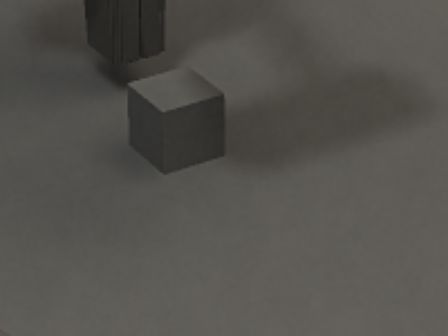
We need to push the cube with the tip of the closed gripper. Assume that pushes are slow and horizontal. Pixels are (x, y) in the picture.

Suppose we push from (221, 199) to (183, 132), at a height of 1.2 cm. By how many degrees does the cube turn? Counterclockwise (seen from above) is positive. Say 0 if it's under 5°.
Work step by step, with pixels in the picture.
In the picture, it goes mostly up.
The center of mass is at (176, 119).
The push's line passes through the center of mass.
Pushing up, through the center of mass, slides it with almost no turn.
Answer: 0
